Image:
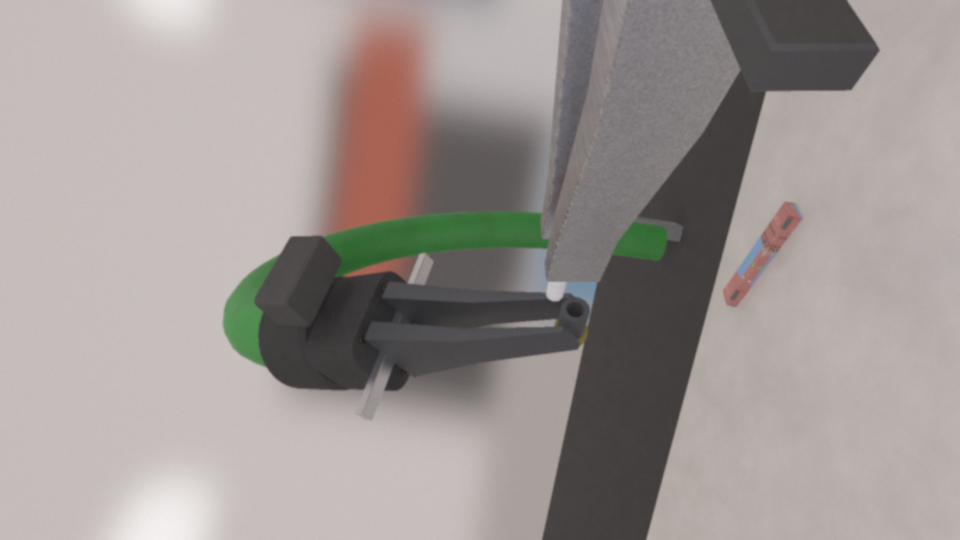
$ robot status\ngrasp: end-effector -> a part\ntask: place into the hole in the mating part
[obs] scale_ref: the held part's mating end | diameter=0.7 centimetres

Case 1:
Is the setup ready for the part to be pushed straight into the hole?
Not yet. Swing the part's back end 2° left, pivoting on its leading end. Shift the part 10.0 mm right and 2.9 mm away from the camera. Then guide it straight in.
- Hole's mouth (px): (575, 309)
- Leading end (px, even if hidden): (554, 294)
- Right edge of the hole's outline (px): (584, 311)
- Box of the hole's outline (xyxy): [566, 301, 584, 317]
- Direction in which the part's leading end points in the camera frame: [0.00, 0.55, 0.84]
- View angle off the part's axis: 31°
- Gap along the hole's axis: 13.4 mm
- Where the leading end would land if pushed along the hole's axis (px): (551, 310)
